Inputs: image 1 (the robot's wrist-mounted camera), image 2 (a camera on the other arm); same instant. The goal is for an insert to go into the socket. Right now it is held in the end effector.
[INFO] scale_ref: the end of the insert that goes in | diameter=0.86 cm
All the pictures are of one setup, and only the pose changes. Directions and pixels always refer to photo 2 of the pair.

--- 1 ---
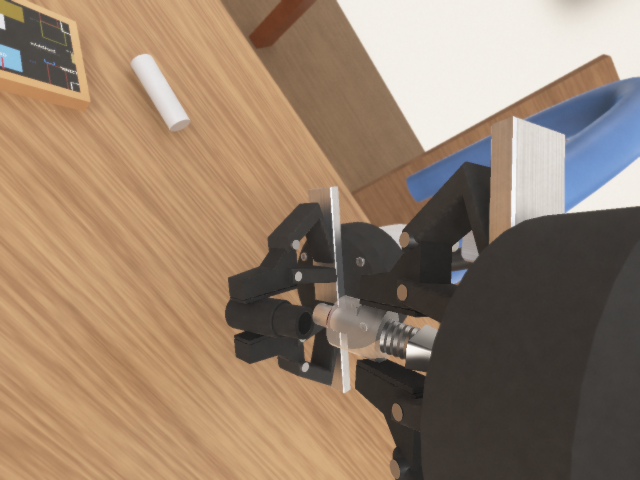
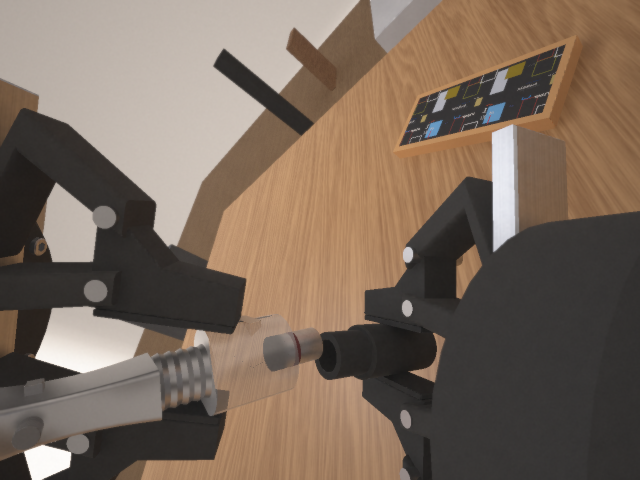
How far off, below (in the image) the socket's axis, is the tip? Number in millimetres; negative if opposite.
-4

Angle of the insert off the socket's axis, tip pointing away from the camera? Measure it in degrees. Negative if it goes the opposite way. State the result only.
-3

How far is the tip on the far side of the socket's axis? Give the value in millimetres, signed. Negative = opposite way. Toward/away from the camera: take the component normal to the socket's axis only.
-3

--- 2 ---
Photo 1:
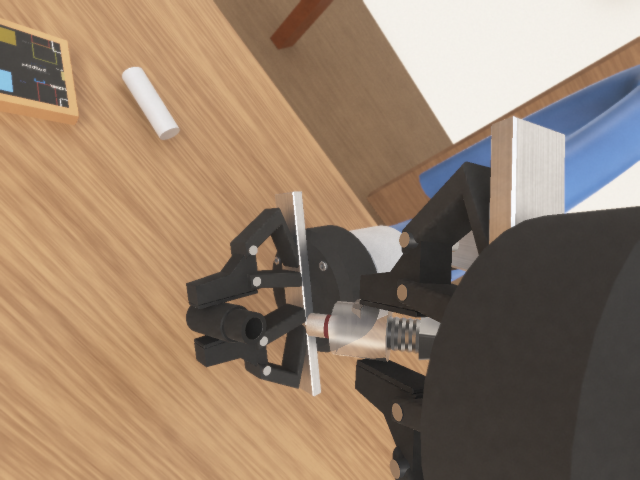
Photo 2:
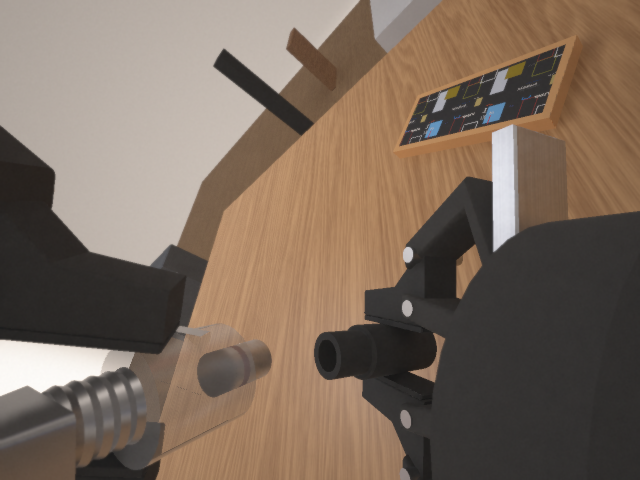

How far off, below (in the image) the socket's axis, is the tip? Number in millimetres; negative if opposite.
-1

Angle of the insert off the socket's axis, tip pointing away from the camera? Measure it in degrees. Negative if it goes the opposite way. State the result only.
19

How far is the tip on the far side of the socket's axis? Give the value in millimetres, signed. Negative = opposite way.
-8

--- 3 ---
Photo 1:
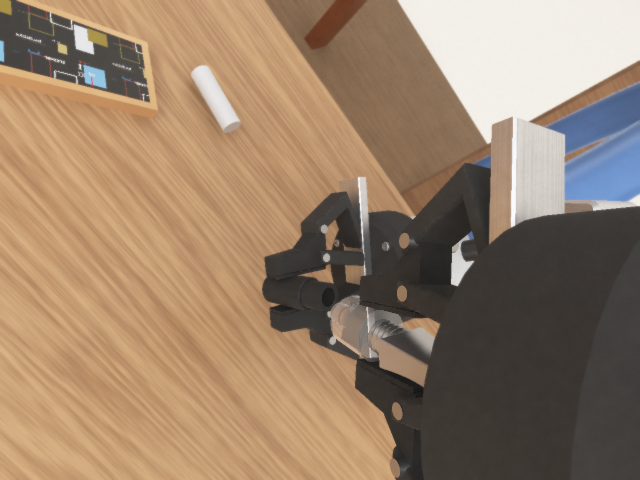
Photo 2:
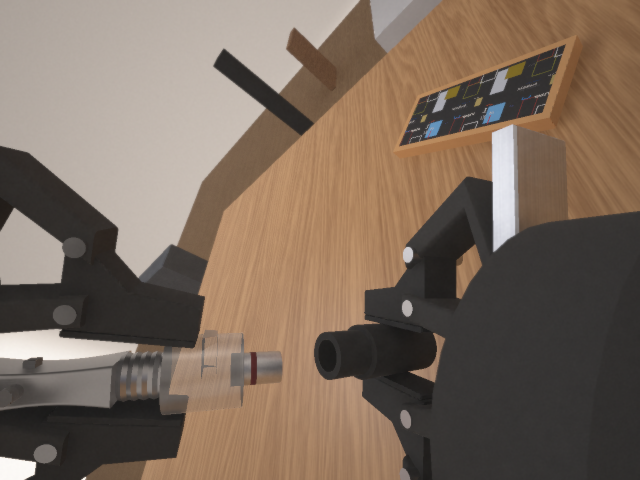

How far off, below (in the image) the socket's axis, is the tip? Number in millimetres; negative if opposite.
1

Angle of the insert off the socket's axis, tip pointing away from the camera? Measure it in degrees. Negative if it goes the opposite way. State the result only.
-19

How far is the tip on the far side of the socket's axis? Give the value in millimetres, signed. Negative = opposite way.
7
